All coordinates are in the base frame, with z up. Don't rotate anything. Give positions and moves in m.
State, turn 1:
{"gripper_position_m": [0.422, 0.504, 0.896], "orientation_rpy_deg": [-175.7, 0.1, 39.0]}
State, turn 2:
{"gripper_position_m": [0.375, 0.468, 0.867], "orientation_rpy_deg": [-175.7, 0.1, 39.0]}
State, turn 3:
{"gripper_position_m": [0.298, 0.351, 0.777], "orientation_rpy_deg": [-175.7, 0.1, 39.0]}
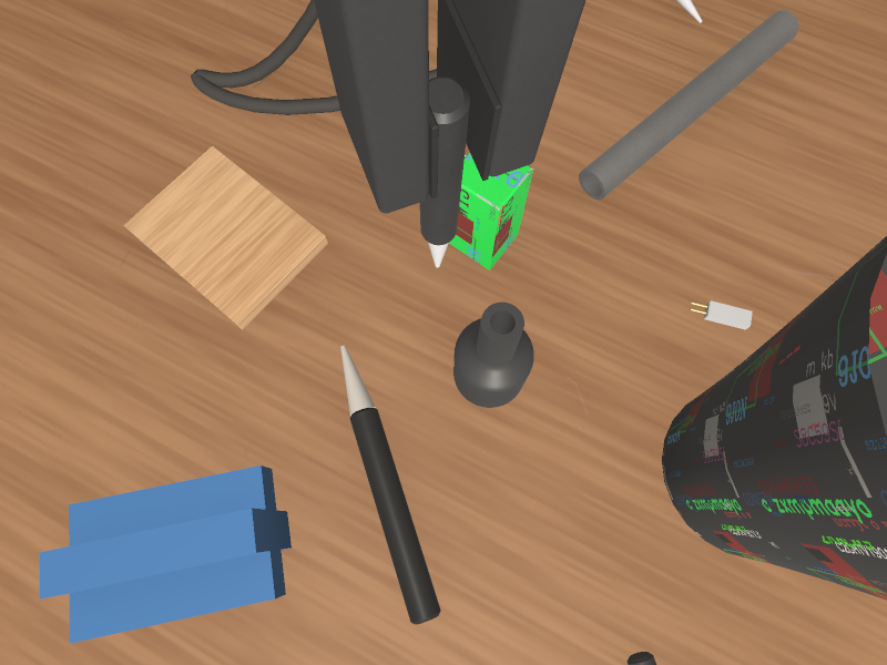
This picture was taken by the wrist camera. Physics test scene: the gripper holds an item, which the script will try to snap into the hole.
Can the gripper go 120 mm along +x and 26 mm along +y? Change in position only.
[0.120, 0.026, 0.000]
